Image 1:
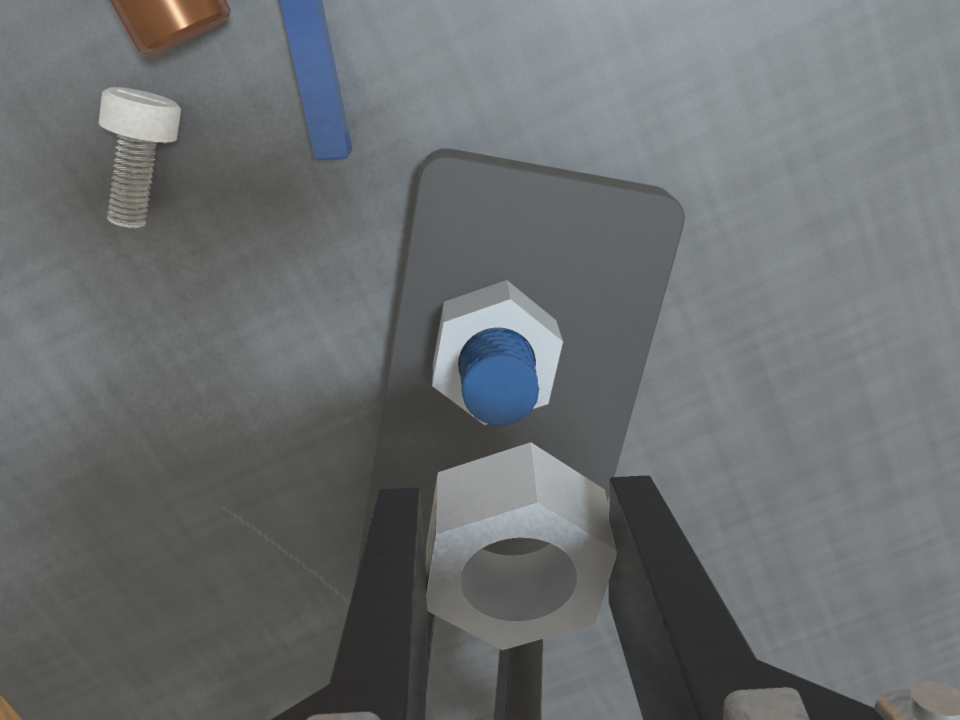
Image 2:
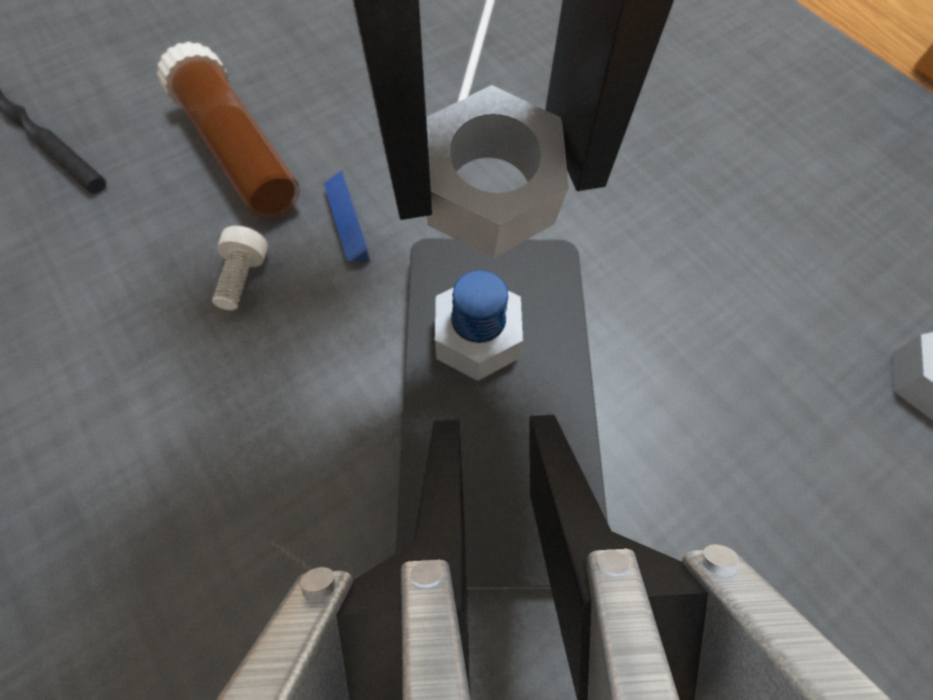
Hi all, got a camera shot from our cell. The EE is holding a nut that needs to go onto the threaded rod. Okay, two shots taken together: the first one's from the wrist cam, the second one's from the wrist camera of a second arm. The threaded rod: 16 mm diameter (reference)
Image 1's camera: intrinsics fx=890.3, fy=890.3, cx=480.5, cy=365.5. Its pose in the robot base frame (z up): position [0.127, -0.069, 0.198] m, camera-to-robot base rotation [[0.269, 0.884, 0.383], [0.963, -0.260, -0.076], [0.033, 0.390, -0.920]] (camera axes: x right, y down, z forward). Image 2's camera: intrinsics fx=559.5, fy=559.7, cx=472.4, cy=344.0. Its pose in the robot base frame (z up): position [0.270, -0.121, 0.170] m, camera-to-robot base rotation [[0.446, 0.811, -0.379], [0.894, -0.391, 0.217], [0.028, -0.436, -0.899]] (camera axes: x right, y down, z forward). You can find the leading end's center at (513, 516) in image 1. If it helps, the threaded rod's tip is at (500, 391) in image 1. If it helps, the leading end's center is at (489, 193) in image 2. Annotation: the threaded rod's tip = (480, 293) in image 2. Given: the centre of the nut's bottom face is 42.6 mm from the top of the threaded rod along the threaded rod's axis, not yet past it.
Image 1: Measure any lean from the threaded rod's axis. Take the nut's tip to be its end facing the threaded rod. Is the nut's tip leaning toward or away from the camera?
It's leaning toward the camera.

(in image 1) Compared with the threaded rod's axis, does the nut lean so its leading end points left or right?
Right

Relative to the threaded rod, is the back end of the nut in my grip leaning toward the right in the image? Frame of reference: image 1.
No

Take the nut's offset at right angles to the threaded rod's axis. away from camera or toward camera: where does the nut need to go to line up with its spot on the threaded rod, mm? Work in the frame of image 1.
toward camera, 1.8 mm

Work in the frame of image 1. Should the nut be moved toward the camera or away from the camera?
toward the camera

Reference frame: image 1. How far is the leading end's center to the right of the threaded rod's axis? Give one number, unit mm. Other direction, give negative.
-0.4
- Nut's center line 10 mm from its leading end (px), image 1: (517, 562)
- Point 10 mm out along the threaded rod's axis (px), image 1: (503, 413)
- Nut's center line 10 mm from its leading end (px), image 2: (493, 164)
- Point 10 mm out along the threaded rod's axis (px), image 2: (482, 272)
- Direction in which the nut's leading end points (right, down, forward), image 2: [-0.05, 0.28, 0.96]
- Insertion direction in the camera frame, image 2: [-0.03, 0.44, 0.90]
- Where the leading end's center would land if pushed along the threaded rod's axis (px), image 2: (481, 298)
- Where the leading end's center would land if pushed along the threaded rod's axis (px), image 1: (499, 400)
